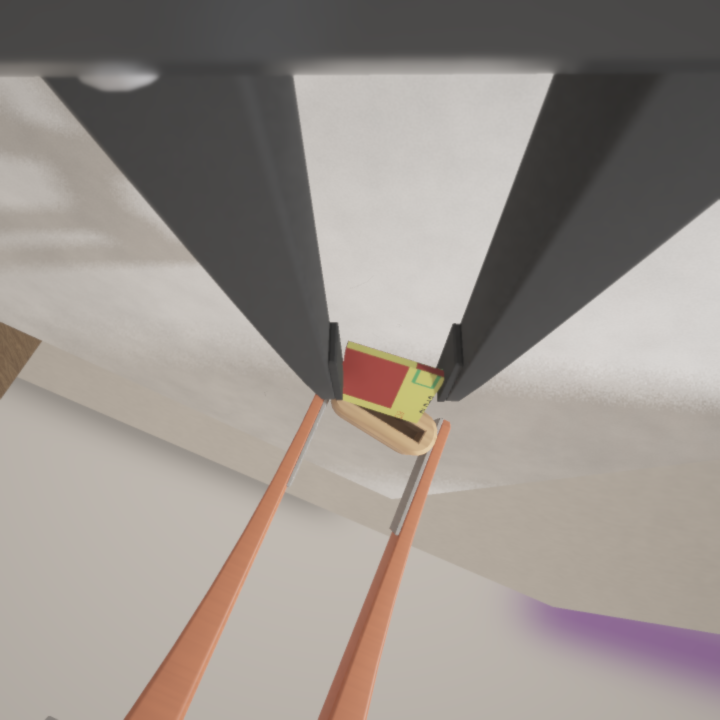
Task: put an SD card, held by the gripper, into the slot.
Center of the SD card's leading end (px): (377, 407)
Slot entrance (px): (383, 413)
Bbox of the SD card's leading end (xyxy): [336, 392, 418, 423]
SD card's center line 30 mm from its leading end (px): (394, 362)
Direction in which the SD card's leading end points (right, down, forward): [-0.09, 0.44, 0.89]
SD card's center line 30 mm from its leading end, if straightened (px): (391, 397)
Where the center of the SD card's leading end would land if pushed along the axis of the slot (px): (376, 408)
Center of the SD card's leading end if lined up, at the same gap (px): (384, 413)
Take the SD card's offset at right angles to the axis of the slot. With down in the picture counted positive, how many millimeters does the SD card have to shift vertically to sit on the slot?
1.5 mm
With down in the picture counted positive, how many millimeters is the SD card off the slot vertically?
-1.5 mm
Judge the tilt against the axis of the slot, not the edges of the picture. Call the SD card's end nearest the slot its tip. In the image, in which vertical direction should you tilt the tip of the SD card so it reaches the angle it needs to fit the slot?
Up
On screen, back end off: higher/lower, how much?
Higher, 16°
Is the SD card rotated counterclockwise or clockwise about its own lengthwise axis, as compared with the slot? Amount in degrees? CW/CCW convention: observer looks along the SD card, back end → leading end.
Counterclockwise, 13°
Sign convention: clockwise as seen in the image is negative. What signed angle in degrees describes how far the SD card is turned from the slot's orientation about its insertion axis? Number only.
13
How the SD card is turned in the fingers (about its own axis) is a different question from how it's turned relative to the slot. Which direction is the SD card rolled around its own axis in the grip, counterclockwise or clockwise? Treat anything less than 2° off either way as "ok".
Clockwise
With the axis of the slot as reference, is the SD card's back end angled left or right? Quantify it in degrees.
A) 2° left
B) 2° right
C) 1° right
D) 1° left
B
